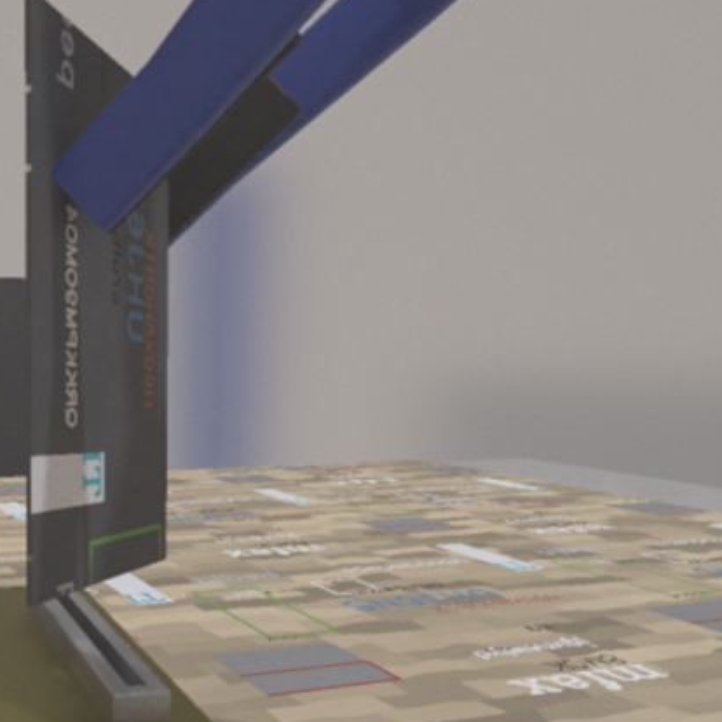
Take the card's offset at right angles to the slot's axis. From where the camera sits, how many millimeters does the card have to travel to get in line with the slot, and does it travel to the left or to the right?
3.3 mm, to the left
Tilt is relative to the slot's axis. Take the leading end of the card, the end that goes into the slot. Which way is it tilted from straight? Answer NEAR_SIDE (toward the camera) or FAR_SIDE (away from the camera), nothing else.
NEAR_SIDE
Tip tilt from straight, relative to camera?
5° toward the camera.
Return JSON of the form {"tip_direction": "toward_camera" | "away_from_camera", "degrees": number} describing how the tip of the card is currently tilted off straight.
{"tip_direction": "toward_camera", "degrees": 5}
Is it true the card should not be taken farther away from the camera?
Yes
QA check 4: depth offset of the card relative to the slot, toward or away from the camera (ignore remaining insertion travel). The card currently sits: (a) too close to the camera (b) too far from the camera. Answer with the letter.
b
